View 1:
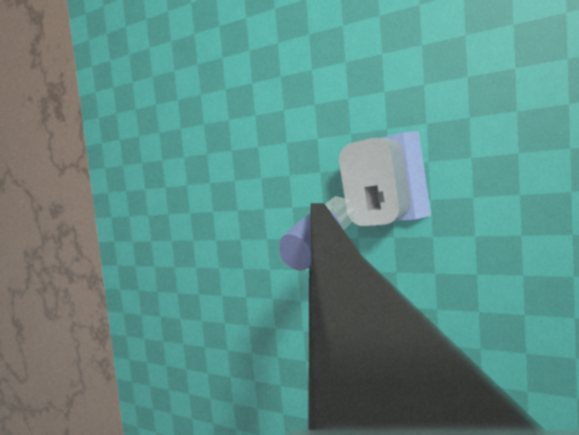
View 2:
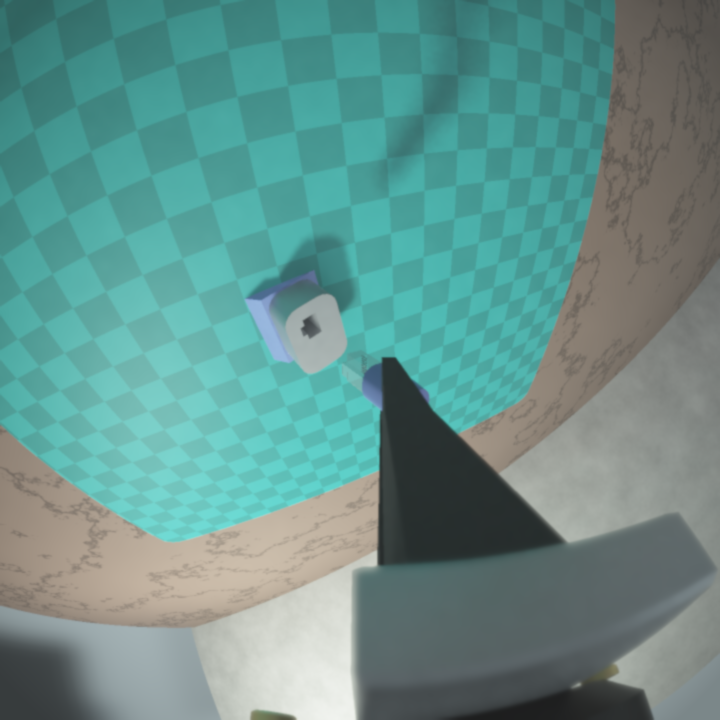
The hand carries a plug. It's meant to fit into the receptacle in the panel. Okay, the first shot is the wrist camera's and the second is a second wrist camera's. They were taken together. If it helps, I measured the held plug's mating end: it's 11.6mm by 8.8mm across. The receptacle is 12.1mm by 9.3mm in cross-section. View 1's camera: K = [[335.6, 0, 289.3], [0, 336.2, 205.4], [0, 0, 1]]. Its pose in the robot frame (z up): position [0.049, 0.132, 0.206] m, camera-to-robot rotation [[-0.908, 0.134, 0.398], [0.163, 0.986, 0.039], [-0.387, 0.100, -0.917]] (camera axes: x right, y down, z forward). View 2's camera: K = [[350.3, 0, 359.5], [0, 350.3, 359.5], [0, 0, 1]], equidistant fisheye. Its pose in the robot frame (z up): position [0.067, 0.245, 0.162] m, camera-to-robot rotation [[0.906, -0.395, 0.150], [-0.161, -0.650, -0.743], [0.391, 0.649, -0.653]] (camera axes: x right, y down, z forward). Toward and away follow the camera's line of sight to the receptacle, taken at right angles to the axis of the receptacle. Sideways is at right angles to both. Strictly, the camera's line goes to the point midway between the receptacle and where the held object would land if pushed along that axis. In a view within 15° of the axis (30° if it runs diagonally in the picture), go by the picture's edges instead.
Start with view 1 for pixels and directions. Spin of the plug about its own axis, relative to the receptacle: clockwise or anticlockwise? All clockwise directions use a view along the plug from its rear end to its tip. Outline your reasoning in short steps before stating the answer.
Across its tip, its midline runs from (332, 208) to (352, 213)
Matched to the receptacle, that would run from (332, 211) to (351, 209)
So it's rolled about 21° clockwise
So: Clockwise

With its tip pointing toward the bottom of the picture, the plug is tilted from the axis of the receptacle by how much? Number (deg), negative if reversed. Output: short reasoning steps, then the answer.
Tip at (342, 210)
30 mm back along its center line: (304, 243)
If it were straight, that would be at (300, 223)
The difference has a component of 21.0 px toward the bottom of the picture
At about 2.98 px/mm, that's 21.0 / 2.98 = 7.0 mm
Its rear end leans asin(7.0 / 30) = 13° that way, so its tip points toward the top of the picture
So: -13
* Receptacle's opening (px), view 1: (372, 198)
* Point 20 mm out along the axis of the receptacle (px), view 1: (354, 203)
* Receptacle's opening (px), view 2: (312, 326)
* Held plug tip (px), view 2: (353, 365)
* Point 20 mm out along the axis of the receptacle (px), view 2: (336, 348)
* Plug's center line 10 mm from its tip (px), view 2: (368, 375)
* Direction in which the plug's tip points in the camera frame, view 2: [-0.55, -0.36, 0.76]
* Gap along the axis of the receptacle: 33.7 mm
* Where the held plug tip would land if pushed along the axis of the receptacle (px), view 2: (310, 324)
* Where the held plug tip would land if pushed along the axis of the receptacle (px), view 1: (374, 201)
